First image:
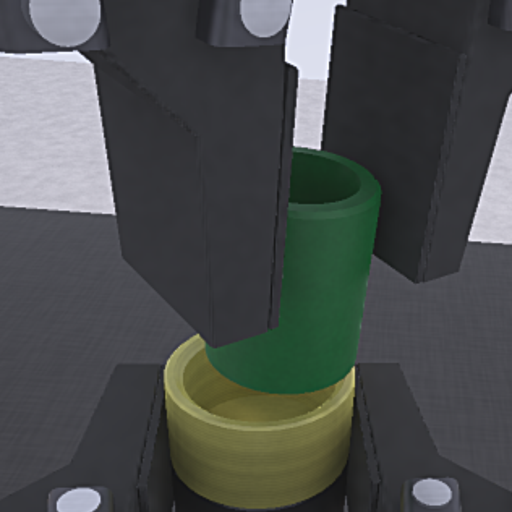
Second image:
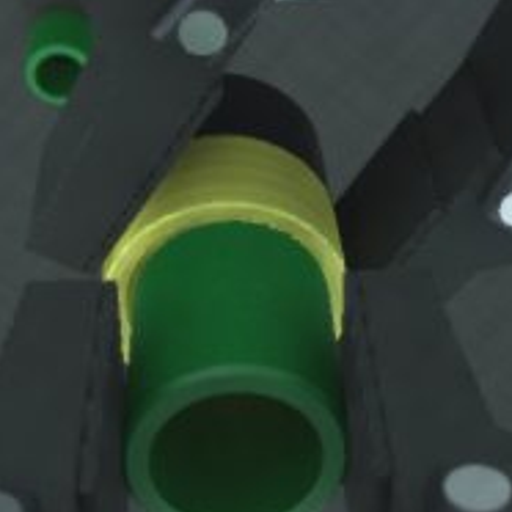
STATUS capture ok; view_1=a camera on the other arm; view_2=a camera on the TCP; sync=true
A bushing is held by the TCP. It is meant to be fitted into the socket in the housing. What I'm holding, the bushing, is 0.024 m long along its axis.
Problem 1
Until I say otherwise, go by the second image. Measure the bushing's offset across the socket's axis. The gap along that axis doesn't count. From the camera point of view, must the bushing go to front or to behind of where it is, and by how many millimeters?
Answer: To behind, 5.5 mm
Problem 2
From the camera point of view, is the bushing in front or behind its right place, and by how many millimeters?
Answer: In front, 5.5 mm
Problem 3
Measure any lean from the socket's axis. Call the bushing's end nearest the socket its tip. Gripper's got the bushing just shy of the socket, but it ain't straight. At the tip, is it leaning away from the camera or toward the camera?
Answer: Away
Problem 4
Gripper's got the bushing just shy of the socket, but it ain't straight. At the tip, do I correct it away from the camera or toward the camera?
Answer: Toward
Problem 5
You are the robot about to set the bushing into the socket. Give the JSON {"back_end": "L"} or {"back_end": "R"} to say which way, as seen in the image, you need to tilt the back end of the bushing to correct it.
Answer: {"back_end": "R"}
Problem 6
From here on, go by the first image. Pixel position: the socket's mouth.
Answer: (261, 368)
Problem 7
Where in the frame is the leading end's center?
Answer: (281, 347)
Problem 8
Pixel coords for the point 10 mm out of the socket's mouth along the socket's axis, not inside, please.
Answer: (261, 308)
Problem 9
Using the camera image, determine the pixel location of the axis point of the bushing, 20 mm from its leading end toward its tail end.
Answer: (293, 210)
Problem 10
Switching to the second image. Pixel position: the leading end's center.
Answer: (232, 304)
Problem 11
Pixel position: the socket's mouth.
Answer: (227, 307)
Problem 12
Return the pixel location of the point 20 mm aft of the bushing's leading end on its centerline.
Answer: (235, 429)
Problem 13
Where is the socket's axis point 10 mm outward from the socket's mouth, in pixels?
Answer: (231, 366)
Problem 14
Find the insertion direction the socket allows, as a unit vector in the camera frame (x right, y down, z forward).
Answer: [-0.16, -0.55, 0.82]
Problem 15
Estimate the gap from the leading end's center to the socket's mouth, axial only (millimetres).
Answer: 6.8 mm
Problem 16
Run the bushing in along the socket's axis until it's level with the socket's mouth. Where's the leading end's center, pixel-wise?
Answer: (229, 266)
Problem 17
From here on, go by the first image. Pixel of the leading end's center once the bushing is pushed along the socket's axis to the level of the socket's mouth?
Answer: (281, 388)
